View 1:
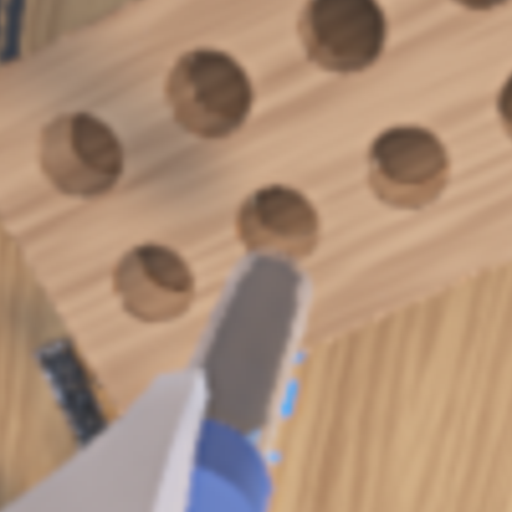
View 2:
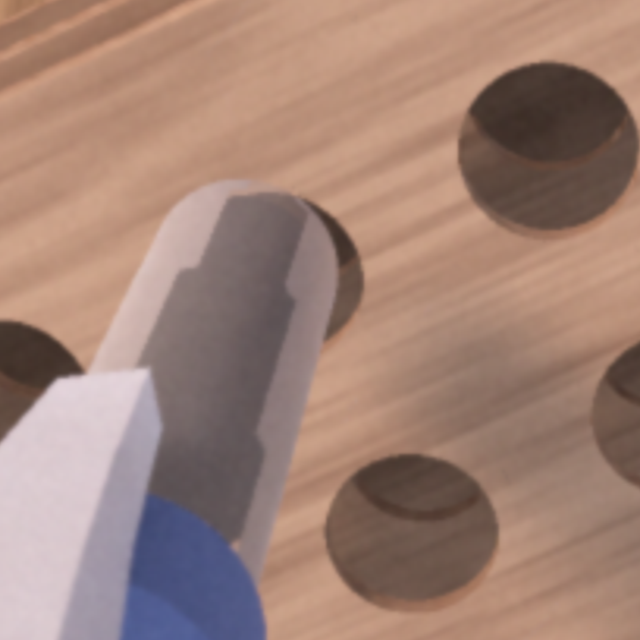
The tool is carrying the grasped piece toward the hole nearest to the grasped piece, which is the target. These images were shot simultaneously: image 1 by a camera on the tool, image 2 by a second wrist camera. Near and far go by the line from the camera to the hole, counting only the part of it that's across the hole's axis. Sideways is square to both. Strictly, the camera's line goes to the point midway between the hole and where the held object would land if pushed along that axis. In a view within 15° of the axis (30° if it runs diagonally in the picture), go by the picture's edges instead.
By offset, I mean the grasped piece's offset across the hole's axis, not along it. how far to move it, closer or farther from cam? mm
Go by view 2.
farther, 5.3 mm
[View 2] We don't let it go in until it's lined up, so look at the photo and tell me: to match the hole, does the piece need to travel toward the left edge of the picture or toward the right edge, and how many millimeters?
Toward the right edge, 2.1 mm
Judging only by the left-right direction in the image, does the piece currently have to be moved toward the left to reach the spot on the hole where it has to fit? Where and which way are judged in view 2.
No
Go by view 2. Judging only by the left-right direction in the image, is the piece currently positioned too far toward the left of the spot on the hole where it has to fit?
Yes
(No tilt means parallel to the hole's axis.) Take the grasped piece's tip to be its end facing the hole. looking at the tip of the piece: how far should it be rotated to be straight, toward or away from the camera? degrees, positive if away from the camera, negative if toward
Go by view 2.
-2°
